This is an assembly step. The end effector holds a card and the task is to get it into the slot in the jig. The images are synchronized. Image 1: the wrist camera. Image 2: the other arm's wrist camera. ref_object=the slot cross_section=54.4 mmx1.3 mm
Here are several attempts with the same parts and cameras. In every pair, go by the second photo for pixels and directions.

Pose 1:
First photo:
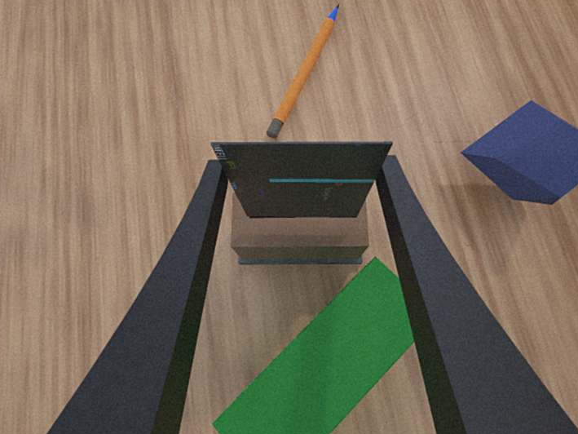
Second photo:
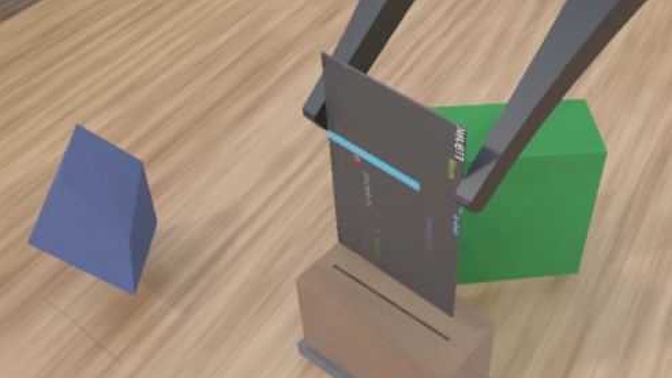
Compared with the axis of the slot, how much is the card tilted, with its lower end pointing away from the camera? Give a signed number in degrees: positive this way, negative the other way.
0
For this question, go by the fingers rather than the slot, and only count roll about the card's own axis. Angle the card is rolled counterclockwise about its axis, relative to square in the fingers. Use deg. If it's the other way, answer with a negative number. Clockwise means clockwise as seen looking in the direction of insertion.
-2
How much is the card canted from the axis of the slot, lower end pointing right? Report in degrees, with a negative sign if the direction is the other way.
0
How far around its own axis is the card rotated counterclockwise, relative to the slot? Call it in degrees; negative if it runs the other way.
-2
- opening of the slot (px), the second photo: (389, 301)

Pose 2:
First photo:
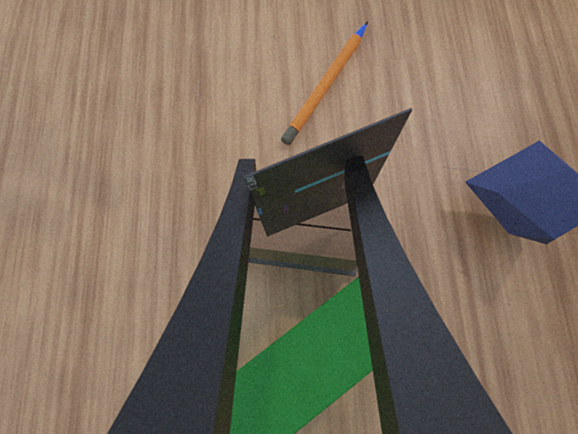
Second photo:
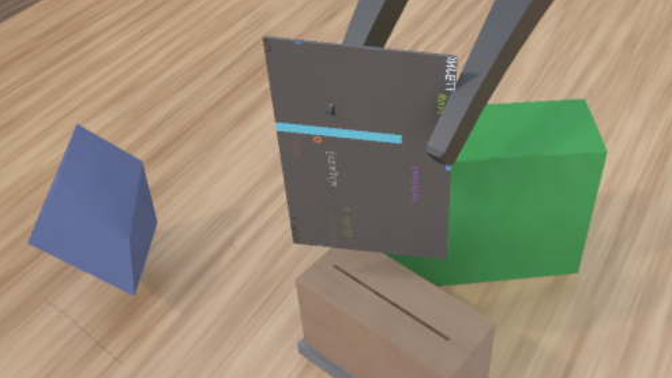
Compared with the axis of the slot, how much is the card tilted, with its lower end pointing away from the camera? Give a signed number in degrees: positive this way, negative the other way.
0
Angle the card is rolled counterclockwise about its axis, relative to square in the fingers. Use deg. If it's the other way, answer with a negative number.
22
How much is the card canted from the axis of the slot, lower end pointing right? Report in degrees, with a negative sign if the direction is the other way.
0
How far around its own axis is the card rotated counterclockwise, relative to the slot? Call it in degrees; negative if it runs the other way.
30
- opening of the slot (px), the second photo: (389, 301)

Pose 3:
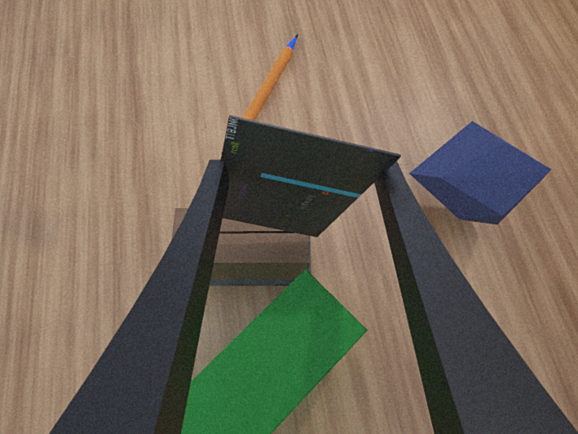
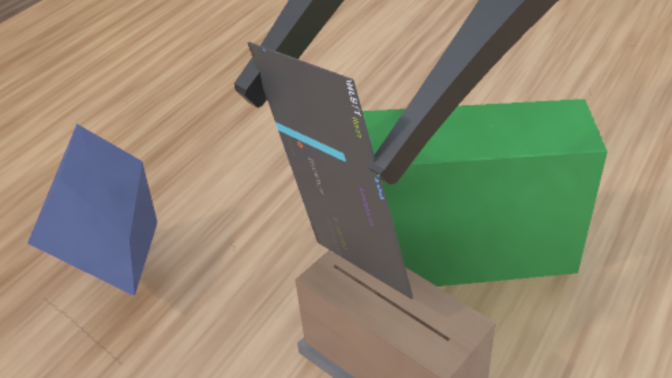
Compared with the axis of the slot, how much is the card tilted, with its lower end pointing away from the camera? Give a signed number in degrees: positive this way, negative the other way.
-10
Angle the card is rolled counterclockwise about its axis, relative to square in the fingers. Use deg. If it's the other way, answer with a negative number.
-7
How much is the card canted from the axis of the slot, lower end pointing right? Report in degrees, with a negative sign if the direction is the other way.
11
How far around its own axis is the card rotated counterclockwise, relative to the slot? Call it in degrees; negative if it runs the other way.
-7
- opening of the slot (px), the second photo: (389, 301)

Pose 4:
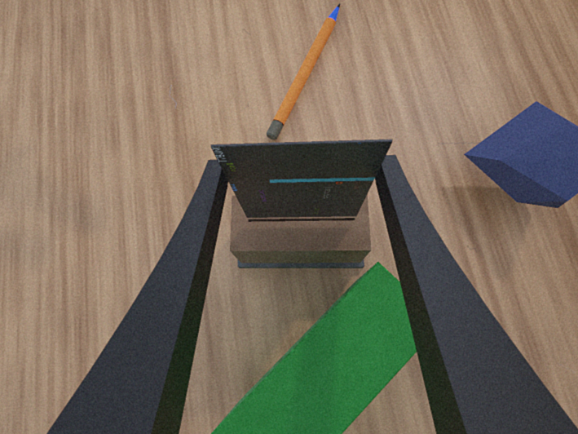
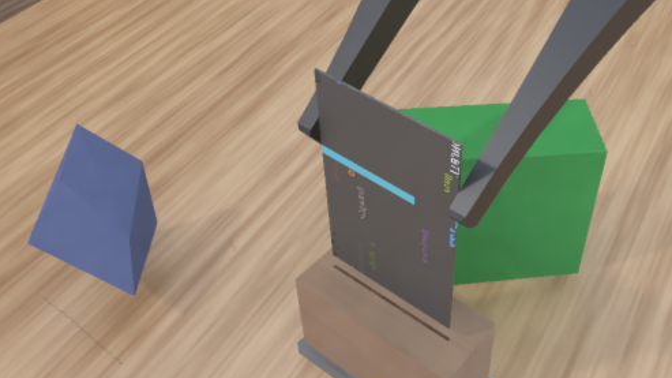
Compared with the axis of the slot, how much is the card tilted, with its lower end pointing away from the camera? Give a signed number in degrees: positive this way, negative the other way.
0
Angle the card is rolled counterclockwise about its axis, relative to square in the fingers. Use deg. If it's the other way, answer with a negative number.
0
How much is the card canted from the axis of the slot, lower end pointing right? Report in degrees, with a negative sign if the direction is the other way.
0
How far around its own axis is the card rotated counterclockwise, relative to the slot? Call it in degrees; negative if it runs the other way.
0
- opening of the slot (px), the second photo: (389, 301)
